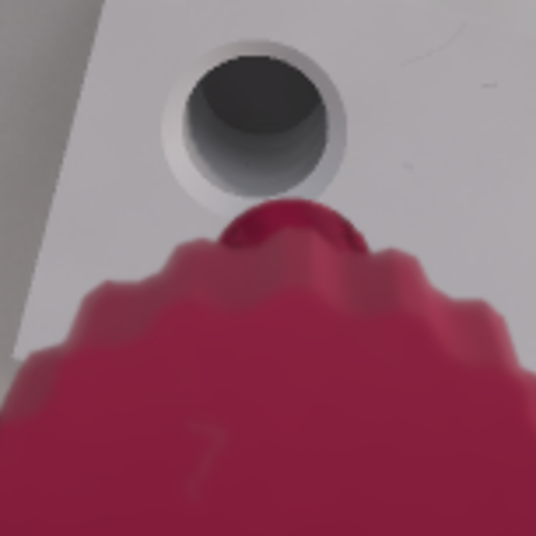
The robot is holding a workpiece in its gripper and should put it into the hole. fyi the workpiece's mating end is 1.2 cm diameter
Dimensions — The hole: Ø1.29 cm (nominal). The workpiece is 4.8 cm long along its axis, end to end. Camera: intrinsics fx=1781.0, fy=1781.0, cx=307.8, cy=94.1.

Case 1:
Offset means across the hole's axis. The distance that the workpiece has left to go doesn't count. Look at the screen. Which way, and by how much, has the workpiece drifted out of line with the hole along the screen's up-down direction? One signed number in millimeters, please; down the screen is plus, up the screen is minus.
+2.9 mm
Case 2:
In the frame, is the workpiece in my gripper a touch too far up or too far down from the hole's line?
down
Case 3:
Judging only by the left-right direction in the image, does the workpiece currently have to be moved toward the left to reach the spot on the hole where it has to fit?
Yes
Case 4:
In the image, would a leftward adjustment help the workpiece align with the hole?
Yes
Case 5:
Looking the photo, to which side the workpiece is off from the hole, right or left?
Right
